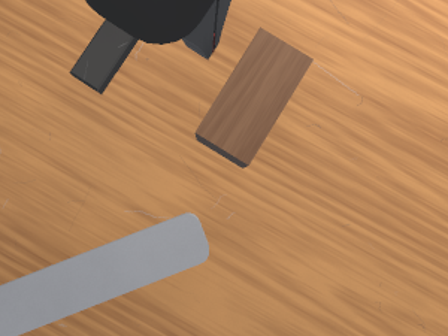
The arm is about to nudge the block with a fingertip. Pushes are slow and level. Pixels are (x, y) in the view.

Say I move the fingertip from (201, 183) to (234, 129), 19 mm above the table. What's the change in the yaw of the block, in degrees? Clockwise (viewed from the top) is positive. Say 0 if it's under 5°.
0
